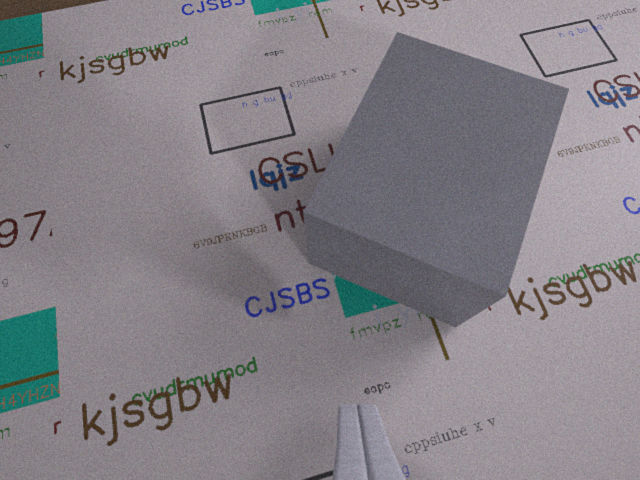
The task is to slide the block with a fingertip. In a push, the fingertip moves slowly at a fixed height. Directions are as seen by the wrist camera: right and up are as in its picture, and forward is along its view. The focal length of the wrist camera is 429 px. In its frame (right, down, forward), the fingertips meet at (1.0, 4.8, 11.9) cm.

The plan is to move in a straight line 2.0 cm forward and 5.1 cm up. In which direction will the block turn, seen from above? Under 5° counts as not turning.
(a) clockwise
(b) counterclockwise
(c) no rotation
a
